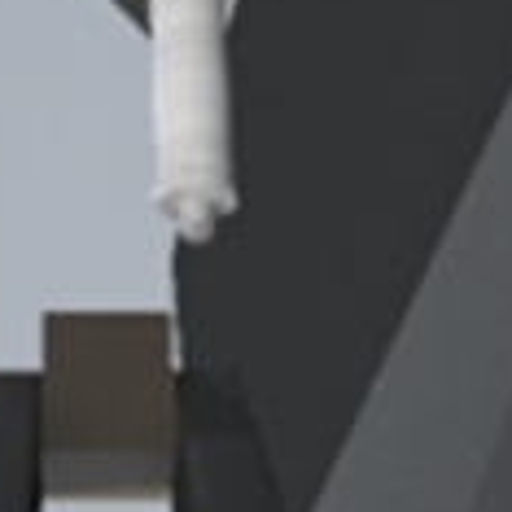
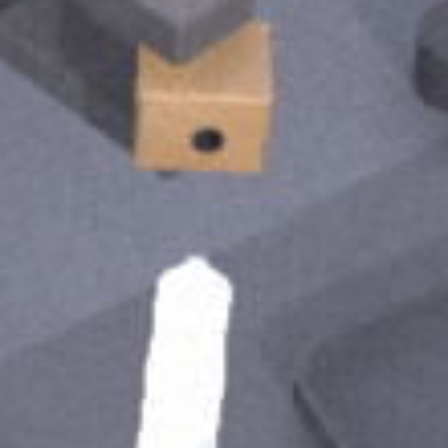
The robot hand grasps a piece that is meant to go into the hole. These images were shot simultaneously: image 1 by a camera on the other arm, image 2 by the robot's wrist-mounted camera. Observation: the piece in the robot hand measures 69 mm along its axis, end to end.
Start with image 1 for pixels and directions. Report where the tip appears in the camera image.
[197, 239]

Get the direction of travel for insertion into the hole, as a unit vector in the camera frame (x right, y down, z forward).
[0.00, 0.90, -0.45]

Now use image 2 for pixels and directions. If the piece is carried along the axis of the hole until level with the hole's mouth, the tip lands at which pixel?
[196, 195]

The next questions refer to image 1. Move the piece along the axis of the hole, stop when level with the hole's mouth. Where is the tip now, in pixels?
[203, 342]

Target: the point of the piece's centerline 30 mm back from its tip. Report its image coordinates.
[188, 22]

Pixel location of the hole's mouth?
[110, 344]

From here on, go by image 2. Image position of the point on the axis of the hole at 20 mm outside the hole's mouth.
[210, 251]

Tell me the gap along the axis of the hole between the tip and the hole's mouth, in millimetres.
13.3 mm

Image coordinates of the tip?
[197, 265]

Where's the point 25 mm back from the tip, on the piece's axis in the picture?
[181, 416]

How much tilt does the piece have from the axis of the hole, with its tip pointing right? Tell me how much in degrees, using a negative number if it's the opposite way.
5

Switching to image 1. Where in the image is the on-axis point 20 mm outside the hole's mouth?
[108, 193]

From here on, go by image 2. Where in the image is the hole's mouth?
[207, 140]

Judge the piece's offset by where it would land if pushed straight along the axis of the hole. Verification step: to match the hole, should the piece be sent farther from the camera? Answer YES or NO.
NO
